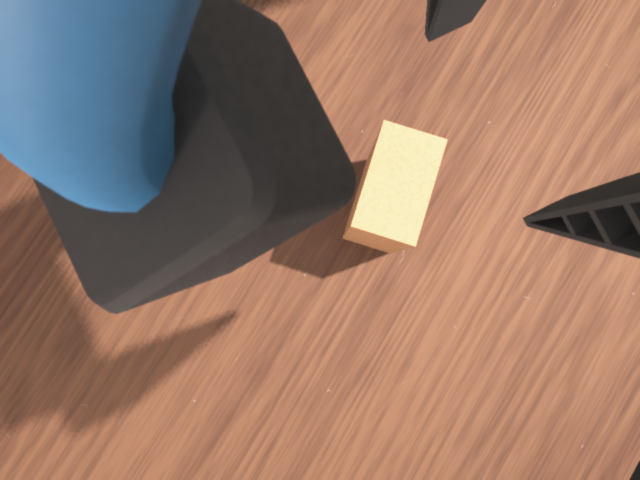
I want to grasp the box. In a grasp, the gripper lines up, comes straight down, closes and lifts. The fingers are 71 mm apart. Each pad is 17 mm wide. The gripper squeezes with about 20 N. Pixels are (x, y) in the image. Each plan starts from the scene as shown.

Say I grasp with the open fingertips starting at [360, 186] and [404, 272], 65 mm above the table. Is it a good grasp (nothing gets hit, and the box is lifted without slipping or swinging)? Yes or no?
No

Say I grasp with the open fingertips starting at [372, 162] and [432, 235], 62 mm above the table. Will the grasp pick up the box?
No

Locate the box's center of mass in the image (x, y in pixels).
[387, 196]
